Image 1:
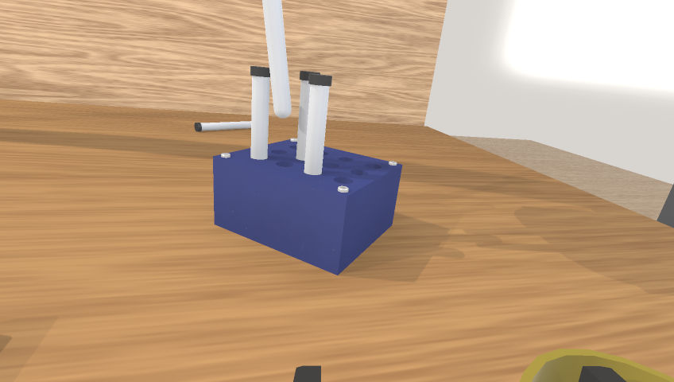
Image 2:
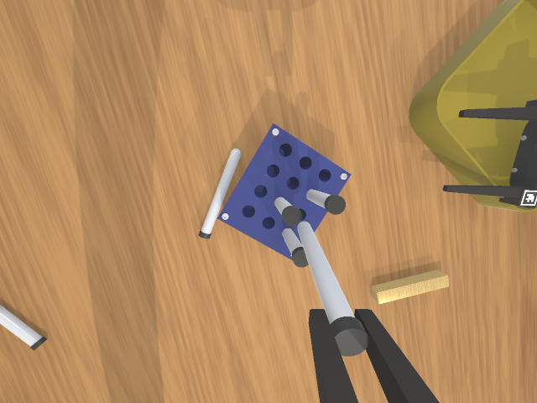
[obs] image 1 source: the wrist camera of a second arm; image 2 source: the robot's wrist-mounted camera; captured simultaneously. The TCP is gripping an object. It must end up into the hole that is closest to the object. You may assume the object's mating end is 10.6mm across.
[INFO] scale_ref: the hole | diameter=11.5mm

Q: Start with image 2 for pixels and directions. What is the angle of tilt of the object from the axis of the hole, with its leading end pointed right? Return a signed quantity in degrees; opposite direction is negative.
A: 4.0
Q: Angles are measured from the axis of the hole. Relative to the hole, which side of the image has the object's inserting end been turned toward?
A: Right
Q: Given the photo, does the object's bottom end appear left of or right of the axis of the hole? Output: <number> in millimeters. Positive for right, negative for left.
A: -4.0
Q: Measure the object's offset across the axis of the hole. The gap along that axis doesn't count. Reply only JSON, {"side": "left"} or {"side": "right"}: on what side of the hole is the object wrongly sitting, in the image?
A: {"side": "left"}
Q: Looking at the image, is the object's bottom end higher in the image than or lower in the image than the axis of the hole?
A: Lower
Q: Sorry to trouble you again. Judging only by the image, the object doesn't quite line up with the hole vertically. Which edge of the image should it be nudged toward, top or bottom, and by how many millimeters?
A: Top, 2.6 mm
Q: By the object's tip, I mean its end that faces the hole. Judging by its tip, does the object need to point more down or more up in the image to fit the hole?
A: down
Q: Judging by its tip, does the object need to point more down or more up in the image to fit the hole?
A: down
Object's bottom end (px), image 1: (283, 118)
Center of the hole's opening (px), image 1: (284, 164)
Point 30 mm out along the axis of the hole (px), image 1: (287, 116)
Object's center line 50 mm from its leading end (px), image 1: (274, 29)
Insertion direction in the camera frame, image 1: [-0.10, 0.93, 0.34]
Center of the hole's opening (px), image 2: (300, 214)
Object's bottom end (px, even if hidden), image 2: (303, 225)
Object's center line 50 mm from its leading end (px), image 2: (317, 260)
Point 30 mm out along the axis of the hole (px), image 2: (308, 222)
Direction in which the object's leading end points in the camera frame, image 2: [-0.01, -0.30, 0.95]
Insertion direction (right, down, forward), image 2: [-0.08, -0.14, 0.99]
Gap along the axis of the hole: 28.1 mm
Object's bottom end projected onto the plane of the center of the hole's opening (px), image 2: (295, 217)
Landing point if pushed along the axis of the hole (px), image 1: (281, 162)
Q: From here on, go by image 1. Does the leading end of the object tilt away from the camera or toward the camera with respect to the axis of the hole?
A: Toward
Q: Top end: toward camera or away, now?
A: away
